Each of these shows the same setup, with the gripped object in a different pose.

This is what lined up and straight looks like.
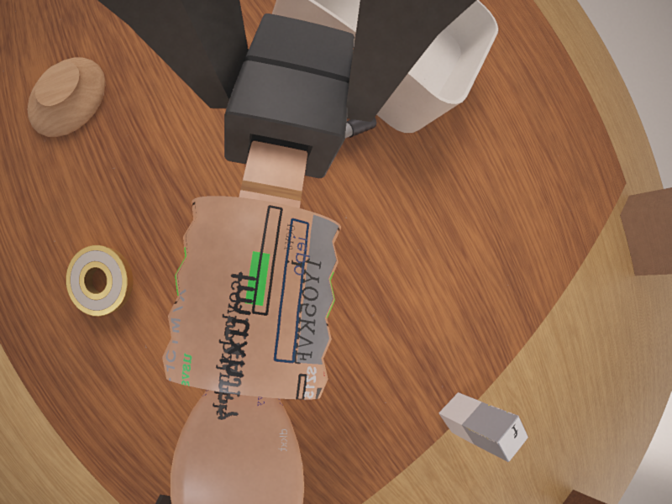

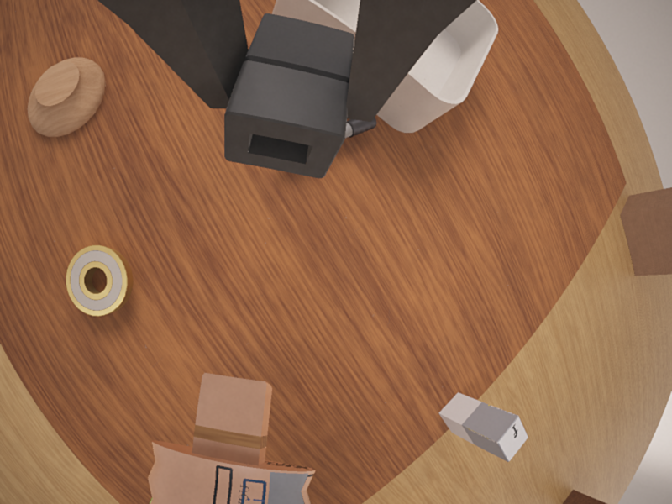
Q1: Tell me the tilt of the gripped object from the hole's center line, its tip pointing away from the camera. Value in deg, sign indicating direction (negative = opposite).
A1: 11
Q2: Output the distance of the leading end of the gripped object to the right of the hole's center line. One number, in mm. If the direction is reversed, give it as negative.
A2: -1.0

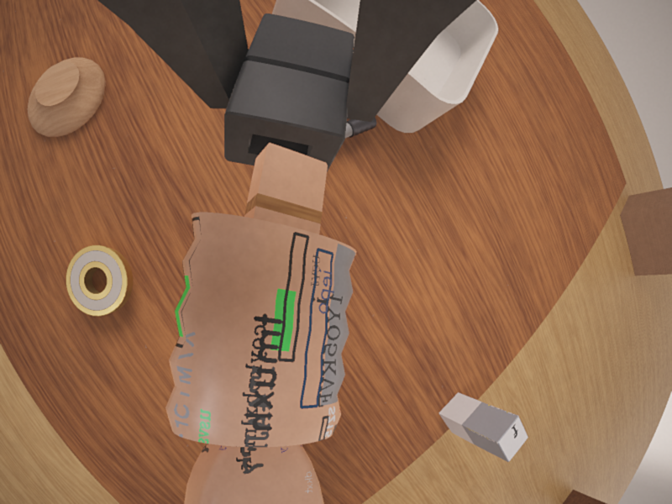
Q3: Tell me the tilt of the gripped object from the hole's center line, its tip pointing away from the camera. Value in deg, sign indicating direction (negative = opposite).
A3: -5
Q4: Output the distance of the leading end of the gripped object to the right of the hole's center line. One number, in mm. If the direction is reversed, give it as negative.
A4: 2.7

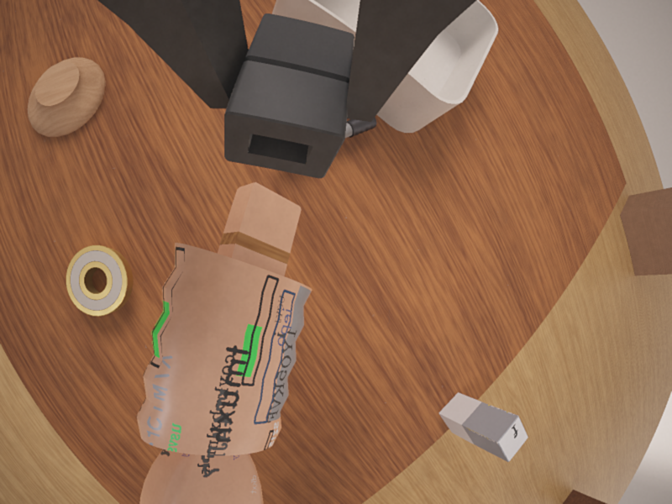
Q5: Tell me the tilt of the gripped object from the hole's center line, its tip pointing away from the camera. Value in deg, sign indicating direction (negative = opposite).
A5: -6
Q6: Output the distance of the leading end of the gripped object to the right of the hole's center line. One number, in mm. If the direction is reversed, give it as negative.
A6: 0.1

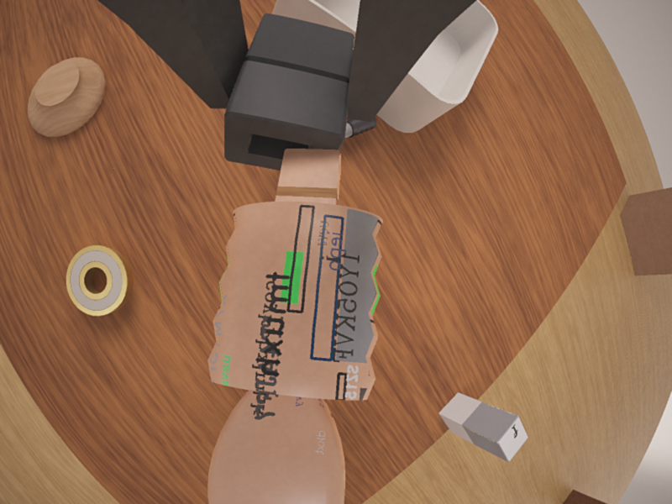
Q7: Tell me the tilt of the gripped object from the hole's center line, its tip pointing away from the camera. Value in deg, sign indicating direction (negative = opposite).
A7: 2
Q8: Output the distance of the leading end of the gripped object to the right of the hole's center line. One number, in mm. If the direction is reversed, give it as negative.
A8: 7.3

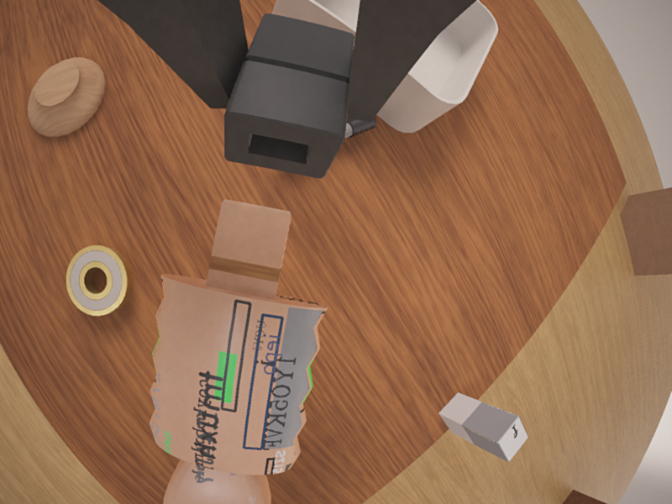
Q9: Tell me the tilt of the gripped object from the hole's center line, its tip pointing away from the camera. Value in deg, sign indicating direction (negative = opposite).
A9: -17
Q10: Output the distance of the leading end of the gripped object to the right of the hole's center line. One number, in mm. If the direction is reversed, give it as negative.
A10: -1.7

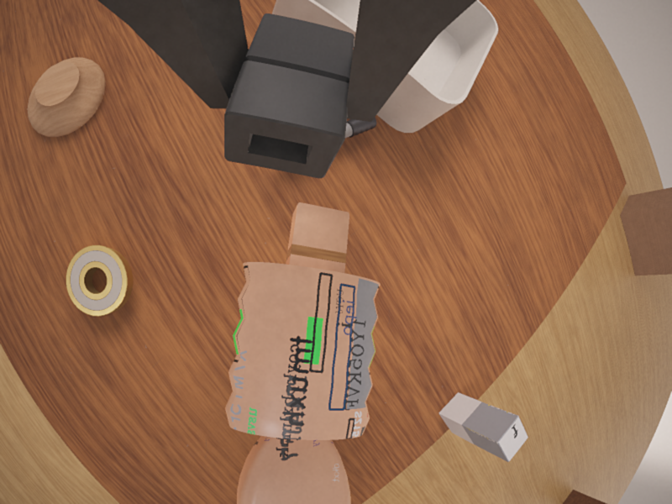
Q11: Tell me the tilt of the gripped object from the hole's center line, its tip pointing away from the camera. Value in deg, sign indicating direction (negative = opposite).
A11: -1
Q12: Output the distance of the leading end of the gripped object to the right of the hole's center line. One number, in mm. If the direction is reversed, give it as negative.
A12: 10.6
